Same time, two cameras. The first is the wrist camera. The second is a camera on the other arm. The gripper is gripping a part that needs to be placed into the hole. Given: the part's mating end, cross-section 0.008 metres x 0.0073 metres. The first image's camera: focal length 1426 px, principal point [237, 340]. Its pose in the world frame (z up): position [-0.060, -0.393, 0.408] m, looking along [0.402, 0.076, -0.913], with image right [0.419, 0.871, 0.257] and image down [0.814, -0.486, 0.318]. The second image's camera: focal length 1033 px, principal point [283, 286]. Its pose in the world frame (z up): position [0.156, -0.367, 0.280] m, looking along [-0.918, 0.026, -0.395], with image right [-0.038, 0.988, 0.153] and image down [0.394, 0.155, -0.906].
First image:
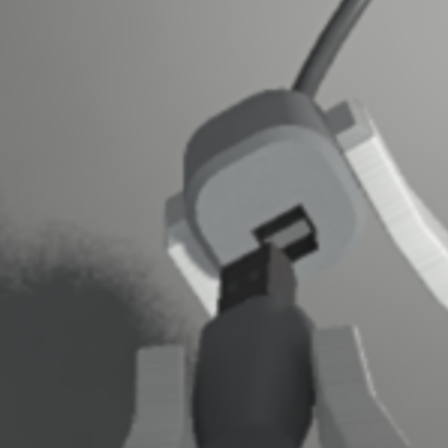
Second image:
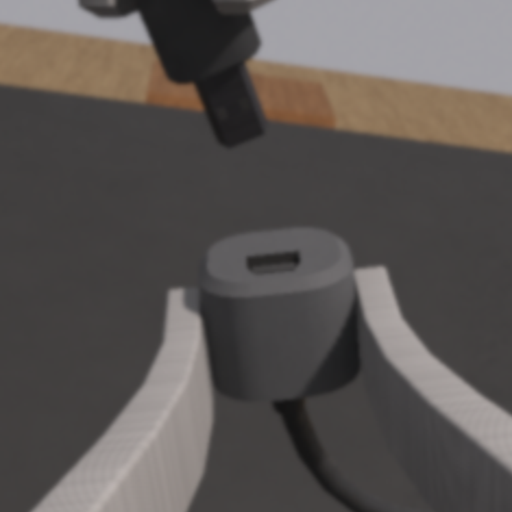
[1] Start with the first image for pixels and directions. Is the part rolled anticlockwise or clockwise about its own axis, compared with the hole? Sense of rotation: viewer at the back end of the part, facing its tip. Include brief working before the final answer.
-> Across its tip, its midline runs from [237, 283] to [288, 257]
Matched to the hole, that would run from [235, 281] to [290, 259]
So it's rolled about 7° anticlockwise
=> Anticlockwise
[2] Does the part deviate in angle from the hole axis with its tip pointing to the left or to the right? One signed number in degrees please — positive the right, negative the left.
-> 9
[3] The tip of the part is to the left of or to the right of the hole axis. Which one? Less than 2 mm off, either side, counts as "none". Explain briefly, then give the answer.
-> Tip at [262, 270], hole at [288, 238]
Gap along the axis ≈ 19.2 mm
Pushed straight in, it lands at [254, 215]
Its miss has a component of 29.1 px to the left
Scale that way ≈ 7.12 px/mm
Offset = 29.1 / 7.12 = 4.1 mm
=> Left
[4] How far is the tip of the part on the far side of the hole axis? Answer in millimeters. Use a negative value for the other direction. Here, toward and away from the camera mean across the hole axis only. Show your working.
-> The first image: tip at [262, 270], hole at [288, 238]
The second image: tip at [242, 132], hole at [273, 262]
Let g be the gap along the axis, d the offset away from the first image's camera, and s the offset to the right in the first image
s ≈ -4.1 mm
In the first image it looks 3.4 mm out along the axis: 0.39 g + 0.92 d + 0.02 s = 3.4
In the second image it looks 19.8 mm out along the axis: 0.92 g - 0.37 d - 0.13 s = 19.8
Solving: g = 19.2 mm, d = -4.4 mm
=> -4.4
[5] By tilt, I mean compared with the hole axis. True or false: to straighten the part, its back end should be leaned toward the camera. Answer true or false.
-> true
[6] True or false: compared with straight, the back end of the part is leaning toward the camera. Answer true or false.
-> false
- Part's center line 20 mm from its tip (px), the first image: [254, 379]
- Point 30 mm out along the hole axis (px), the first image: [306, 331]
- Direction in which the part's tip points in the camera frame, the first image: [0.06, -0.68, 0.73]
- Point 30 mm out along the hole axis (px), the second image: [251, 65]
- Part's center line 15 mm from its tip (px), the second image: [206, 41]
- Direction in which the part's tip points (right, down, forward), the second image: [0.31, 0.76, 0.57]
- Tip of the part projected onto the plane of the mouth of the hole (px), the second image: [256, 251]
